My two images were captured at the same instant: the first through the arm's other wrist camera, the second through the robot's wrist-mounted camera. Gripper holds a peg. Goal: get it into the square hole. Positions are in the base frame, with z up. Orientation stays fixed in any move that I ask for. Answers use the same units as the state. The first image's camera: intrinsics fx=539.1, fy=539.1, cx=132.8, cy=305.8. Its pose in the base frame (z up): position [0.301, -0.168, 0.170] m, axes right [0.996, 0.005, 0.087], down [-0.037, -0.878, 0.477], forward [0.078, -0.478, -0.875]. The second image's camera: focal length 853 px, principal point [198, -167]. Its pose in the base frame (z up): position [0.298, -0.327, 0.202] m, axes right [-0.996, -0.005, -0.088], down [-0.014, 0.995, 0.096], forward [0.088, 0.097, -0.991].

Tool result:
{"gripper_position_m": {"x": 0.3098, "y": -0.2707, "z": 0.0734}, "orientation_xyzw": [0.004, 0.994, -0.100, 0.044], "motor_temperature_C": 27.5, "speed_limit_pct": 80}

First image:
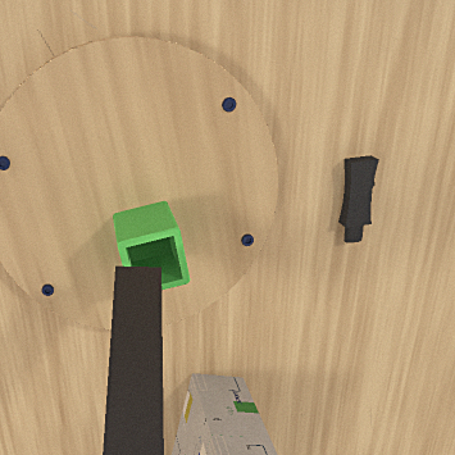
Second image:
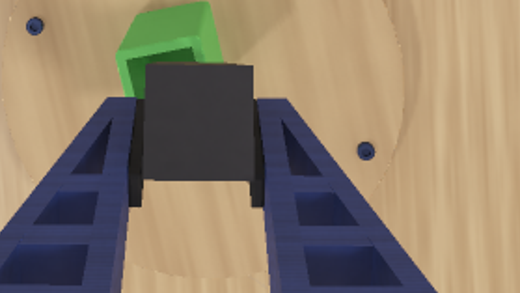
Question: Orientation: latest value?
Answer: [0.004, 0.994, -0.100, 0.044]
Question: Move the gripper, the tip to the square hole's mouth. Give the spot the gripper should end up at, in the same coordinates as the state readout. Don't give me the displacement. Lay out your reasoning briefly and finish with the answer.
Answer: Now at {"x": 0.3098, "y": -0.2707, "z": 0.0734}
Move by {"x": 0.0068, "y": 0.0021, "z": -0.0100}
x: 0.3098 + 0.0068 = 0.3166
y: -0.2707 + 0.0021 = -0.2686
z: 0.0734 - 0.0100 = 0.0634
So: {"x": 0.3166, "y": -0.2686, "z": 0.0634}
